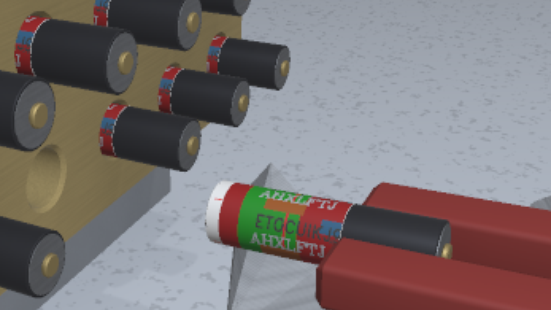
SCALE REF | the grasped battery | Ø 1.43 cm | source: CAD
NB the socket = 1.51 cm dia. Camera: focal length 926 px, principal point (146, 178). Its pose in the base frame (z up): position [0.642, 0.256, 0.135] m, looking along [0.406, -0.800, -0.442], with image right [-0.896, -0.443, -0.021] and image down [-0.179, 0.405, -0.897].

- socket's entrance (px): (47, 178)
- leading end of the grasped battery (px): (217, 211)
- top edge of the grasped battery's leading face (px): (224, 180)
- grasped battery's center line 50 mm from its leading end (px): (443, 255)
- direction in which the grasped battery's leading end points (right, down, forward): [-0.87, -0.16, 0.47]
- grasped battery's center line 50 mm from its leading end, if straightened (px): (442, 263)
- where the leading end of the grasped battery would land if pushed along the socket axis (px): (58, 174)
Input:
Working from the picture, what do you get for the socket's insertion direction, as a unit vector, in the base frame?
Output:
[1.00, -0.04, 0.00]
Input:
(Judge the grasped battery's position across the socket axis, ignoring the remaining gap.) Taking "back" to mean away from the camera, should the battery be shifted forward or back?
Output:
forward
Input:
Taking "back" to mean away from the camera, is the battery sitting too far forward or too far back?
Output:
too far back
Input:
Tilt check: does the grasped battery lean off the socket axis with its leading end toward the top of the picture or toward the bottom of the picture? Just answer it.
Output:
down
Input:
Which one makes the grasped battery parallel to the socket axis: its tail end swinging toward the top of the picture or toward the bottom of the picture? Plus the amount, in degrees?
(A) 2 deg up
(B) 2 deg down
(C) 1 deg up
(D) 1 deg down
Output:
B
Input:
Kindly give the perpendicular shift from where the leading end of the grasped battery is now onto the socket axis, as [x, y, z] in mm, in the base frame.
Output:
[0.2, 4.8, 0.8]
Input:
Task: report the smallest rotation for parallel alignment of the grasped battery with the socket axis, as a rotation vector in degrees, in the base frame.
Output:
[0, -3, 1]
